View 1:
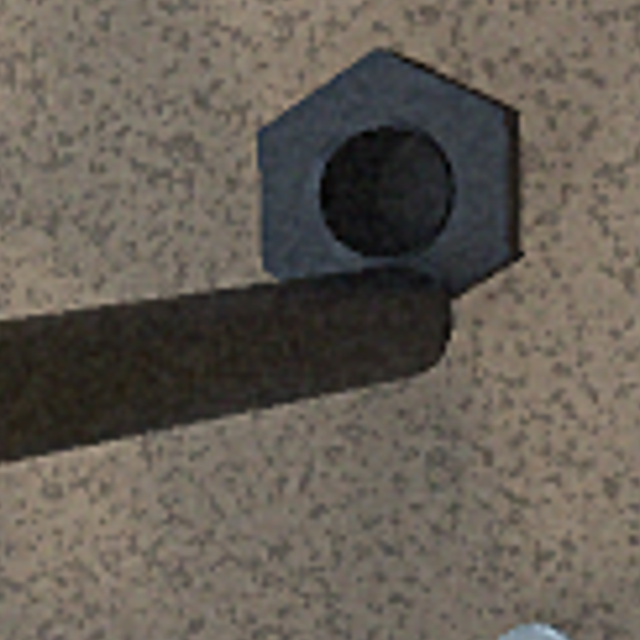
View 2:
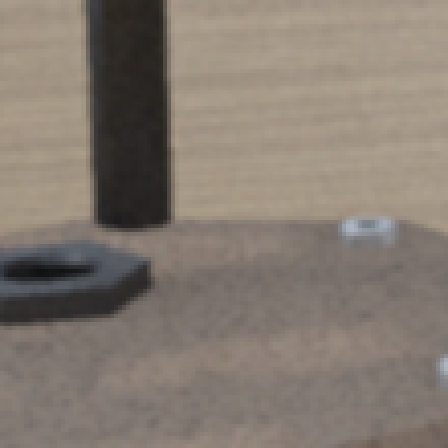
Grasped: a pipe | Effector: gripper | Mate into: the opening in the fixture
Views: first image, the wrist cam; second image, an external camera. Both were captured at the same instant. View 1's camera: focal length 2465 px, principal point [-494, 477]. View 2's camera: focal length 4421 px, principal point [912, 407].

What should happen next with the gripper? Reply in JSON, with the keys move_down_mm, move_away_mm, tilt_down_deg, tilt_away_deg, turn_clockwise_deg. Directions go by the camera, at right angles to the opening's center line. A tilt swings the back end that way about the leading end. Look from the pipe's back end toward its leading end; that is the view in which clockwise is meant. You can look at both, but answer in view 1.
{"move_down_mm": -8.6, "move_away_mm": 1.9, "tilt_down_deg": -1, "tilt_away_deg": -6, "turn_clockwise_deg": 0}
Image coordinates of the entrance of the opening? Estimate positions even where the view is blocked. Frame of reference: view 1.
[378, 192]
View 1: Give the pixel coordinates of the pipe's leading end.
[396, 322]
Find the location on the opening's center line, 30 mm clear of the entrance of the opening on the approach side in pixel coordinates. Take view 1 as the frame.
[183, 199]
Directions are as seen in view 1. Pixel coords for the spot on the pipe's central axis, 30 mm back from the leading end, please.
[151, 365]
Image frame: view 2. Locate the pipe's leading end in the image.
[133, 217]
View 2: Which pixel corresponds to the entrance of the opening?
[47, 267]
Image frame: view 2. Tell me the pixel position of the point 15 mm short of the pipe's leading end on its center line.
[128, 64]
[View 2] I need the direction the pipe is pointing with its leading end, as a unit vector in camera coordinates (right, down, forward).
[-0.04, 0.92, 0.39]
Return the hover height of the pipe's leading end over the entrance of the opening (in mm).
3 mm
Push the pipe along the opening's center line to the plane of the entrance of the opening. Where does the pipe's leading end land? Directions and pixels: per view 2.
[136, 252]
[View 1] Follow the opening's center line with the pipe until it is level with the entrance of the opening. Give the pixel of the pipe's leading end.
[415, 319]
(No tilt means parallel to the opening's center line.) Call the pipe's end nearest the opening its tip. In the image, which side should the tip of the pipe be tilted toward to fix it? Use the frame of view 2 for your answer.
Right
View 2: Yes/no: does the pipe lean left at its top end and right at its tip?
no
